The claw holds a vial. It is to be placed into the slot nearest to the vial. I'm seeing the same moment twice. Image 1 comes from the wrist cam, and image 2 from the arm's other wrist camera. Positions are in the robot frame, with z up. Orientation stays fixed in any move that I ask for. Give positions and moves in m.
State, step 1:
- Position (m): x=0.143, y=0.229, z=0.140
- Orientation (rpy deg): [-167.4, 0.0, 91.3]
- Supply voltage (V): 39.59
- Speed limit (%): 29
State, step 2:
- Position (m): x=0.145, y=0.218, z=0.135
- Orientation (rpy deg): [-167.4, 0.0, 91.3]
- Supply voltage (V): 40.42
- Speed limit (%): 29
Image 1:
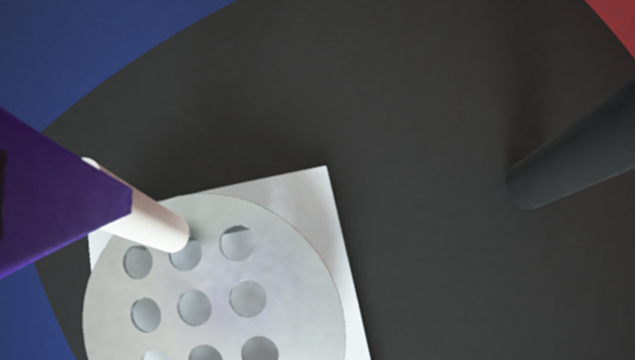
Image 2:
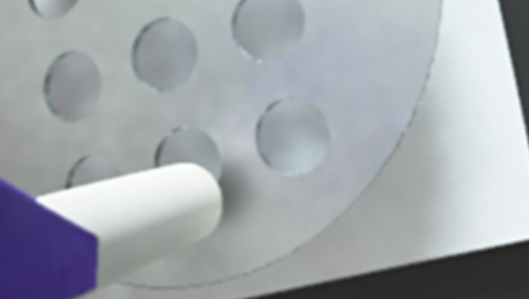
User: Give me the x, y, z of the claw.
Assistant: x=0.145, y=0.218, z=0.135
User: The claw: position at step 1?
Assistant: x=0.143, y=0.229, z=0.140
